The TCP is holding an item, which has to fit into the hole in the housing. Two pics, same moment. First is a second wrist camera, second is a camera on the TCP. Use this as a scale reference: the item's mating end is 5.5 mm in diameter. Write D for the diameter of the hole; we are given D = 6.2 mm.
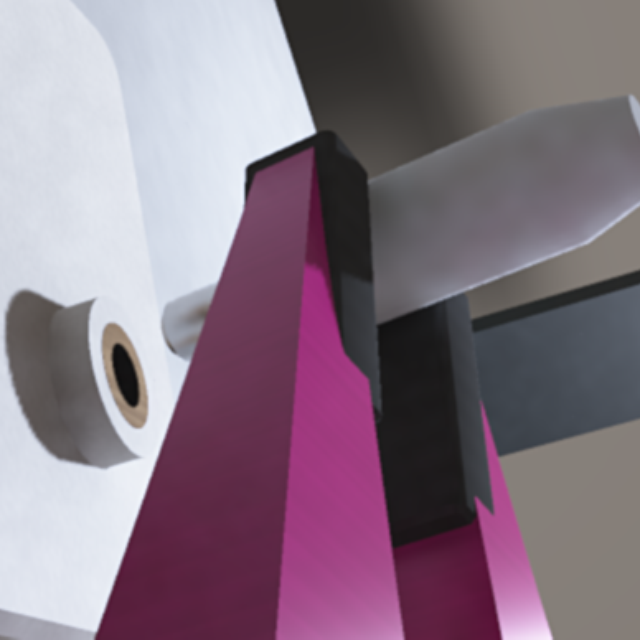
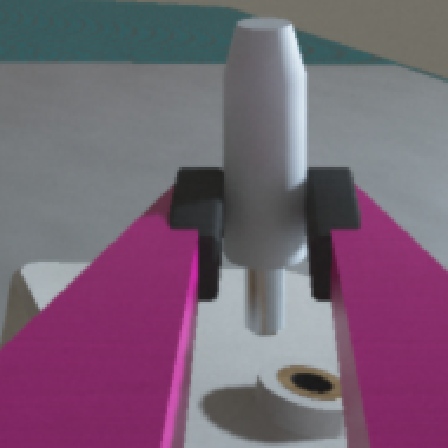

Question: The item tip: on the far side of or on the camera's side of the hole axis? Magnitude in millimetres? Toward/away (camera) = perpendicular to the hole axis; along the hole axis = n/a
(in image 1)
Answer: camera's side, 9.6 mm
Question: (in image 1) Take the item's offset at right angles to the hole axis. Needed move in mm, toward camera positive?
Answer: -9.6 mm
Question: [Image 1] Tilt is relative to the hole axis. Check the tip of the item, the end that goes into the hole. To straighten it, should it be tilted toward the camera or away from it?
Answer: Toward the camera
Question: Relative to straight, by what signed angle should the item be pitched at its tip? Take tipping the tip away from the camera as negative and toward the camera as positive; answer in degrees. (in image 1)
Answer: +11°
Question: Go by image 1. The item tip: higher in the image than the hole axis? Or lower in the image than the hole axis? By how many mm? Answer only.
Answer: higher, 2.2 mm
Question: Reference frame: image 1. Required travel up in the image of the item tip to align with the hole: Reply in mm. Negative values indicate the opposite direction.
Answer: -2.2
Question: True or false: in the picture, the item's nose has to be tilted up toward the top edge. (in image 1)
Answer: True
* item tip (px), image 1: (173, 334)
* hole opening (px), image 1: (125, 375)
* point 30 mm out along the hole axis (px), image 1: (438, 280)
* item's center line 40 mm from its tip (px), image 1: (622, 149)
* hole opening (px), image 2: (311, 382)
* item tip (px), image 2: (265, 329)
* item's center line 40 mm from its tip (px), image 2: (264, 39)
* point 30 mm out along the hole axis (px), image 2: (354, 177)
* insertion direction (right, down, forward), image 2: [-0.19, 0.97, 0.13]
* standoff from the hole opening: 8.5 mm
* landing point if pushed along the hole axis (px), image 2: (253, 388)
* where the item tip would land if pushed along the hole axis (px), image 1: (82, 362)
